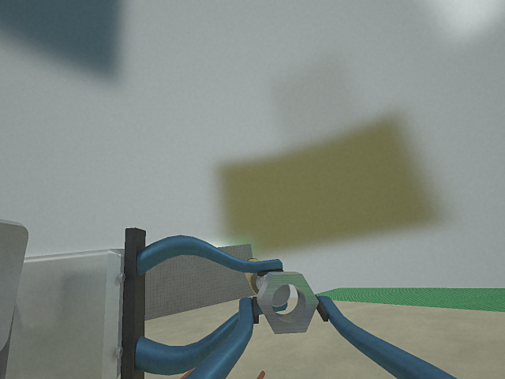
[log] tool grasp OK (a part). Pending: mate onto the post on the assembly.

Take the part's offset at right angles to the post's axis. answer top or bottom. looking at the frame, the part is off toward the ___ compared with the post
bottom
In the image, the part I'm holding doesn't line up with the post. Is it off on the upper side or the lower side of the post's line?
lower
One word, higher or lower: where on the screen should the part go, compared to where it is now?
higher
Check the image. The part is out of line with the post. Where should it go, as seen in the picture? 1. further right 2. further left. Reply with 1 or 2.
2
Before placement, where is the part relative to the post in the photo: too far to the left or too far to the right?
It's too far to the right.
